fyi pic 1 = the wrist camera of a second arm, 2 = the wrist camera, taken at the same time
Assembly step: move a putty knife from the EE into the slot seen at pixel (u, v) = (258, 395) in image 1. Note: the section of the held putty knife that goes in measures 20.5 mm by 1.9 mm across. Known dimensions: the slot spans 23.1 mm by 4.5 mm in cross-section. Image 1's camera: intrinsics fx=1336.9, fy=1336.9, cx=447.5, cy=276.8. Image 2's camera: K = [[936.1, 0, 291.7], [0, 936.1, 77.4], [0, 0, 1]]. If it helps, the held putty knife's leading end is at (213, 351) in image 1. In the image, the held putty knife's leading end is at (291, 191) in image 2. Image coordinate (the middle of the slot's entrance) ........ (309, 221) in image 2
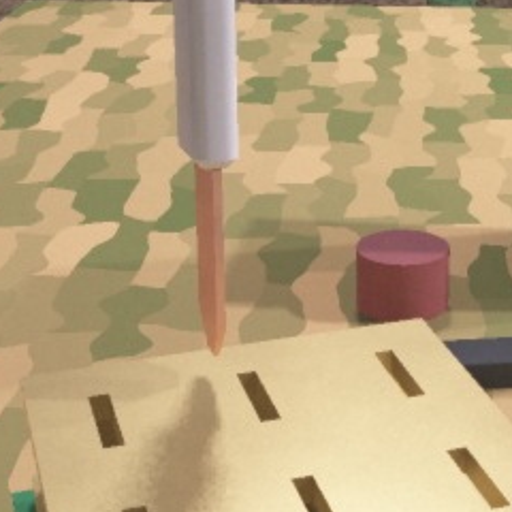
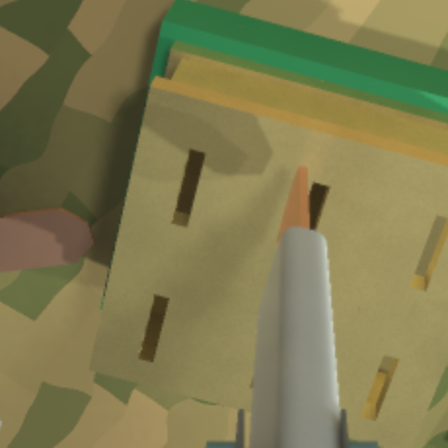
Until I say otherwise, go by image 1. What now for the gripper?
Tilt the putty knife's tail end 8 degrees toward the viewer, pivoting on its tip. Move the putty knife 9.3 mm to the right and 9.4 mm toward the viewer. Then push it straight in.

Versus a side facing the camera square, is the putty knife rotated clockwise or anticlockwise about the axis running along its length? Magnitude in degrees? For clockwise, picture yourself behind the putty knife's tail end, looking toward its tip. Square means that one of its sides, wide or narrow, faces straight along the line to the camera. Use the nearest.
Anticlockwise, 11 degrees

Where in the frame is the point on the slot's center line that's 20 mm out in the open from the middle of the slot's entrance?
(254, 313)

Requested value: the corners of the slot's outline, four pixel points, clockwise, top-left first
(235, 374), (255, 371), (281, 418), (260, 422)

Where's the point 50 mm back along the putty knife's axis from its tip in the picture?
(206, 127)

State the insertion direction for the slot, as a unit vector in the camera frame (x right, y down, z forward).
[-0.02, 0.92, 0.40]

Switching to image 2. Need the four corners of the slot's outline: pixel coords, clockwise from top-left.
(313, 181), (330, 186), (306, 259), (290, 255)

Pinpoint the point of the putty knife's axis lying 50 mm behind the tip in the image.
(291, 292)

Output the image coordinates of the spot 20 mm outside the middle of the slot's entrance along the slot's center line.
(304, 265)

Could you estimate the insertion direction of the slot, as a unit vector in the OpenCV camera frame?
[0.08, -0.39, 0.92]

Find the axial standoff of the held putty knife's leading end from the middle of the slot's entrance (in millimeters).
6.8 mm

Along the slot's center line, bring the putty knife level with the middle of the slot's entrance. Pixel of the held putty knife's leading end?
(293, 178)

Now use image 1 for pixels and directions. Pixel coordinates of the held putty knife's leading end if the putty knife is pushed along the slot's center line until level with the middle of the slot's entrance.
(214, 378)

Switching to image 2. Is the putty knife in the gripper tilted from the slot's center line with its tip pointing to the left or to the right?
Left

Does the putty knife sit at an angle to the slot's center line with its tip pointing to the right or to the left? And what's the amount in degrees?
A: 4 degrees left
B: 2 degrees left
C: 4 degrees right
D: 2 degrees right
A
